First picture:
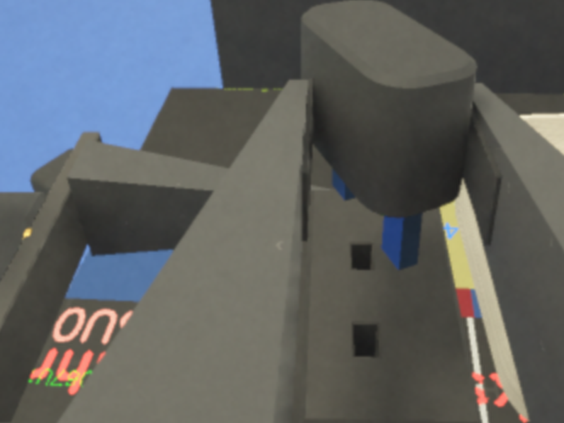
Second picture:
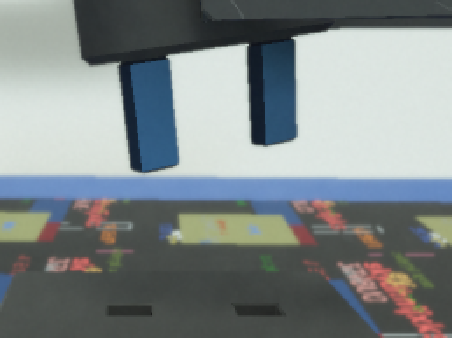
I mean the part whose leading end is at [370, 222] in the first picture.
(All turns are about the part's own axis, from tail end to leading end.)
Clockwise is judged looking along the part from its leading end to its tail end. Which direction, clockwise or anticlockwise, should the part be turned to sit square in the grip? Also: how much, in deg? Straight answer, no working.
25 deg anticlockwise
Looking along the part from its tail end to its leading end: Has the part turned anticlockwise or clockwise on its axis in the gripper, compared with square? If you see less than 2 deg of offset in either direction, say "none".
anticlockwise
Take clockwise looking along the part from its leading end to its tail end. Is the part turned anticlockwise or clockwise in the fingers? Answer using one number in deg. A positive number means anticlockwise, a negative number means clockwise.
-25
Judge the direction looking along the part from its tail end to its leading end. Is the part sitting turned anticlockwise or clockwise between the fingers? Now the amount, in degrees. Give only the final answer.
25 deg anticlockwise
